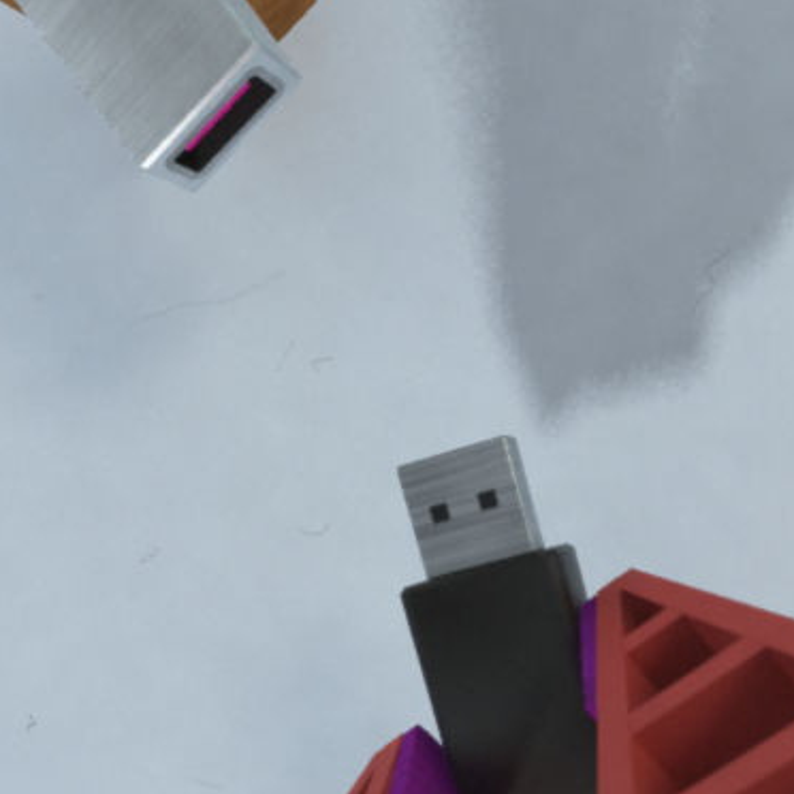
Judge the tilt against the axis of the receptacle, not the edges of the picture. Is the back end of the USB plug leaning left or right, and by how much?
Left, 22°
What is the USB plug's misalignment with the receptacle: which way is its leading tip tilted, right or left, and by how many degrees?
Right, 22 degrees
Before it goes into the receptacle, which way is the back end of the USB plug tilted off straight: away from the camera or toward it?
The back end is tilted 4° away from the camera.
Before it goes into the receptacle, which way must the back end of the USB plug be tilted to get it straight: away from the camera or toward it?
The back end must be tilted 4° toward the camera.
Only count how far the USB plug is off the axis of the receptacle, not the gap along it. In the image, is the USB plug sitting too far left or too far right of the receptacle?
Left
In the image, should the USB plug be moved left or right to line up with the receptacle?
Right
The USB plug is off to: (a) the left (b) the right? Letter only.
a
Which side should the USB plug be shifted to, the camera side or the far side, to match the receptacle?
The far side, 4.1 mm.
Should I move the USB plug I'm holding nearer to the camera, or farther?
I should move it farther.
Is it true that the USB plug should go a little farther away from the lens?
Yes
